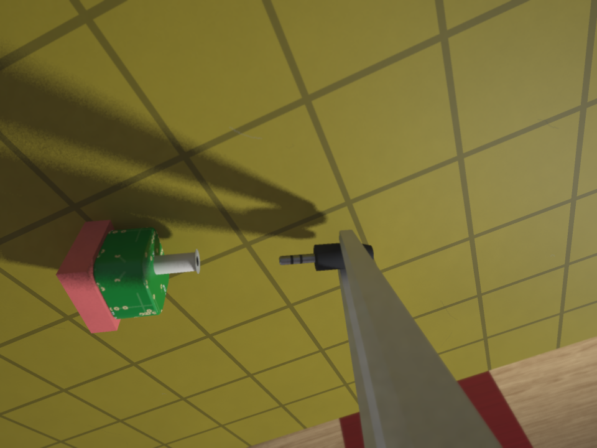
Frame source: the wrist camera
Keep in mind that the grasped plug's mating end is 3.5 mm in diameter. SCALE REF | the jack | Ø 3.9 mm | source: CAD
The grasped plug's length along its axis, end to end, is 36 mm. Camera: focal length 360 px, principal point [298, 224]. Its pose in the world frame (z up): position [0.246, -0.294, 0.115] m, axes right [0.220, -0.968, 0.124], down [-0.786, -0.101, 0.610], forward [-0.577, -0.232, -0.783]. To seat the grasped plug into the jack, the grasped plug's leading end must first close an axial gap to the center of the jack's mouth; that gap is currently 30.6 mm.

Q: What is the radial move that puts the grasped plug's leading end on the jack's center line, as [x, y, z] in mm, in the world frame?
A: [0.8, 0.2, -3.0]
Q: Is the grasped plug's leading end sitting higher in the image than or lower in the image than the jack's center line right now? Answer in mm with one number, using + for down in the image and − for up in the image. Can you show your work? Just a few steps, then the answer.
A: Leading end at [279, 260], jack at [197, 261]
Gap along the axis ≈ 30.6 mm
Pushed straight in, it lands at [197, 268]
Its miss has a component of 7.1 px down in the image
Scale that way ≈ 2.69 px/mm
Offset = 7.1 / 2.69 = 2.6 mm
Answer: +2.6
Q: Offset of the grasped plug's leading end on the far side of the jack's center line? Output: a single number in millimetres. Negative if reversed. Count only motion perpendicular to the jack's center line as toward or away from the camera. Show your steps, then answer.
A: Leading end at [279, 260], jack at [197, 261]
Gap along the axis ≈ 30.6 mm
Pushed straight in, it lands at [197, 268]
Its miss has a component of 0.9 px closer to the camera
Scale that way ≈ 0.53 px/mm
Offset = 0.9 / 0.53 = 1.7 mm
Answer: -1.7
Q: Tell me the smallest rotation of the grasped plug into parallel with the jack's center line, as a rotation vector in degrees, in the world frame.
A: [-1, 0, 2]
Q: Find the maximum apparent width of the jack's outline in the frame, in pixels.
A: 10 px
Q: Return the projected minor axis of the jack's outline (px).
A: 2 px
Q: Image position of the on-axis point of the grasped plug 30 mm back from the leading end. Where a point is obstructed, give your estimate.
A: [356, 254]
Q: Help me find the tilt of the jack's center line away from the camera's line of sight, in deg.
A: 79°
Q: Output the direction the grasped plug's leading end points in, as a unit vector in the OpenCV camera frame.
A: [-0.99, 0.07, -0.12]
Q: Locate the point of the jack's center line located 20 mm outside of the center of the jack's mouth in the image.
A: [250, 256]
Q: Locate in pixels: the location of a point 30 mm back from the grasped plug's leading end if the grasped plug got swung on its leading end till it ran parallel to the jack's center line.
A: [356, 253]
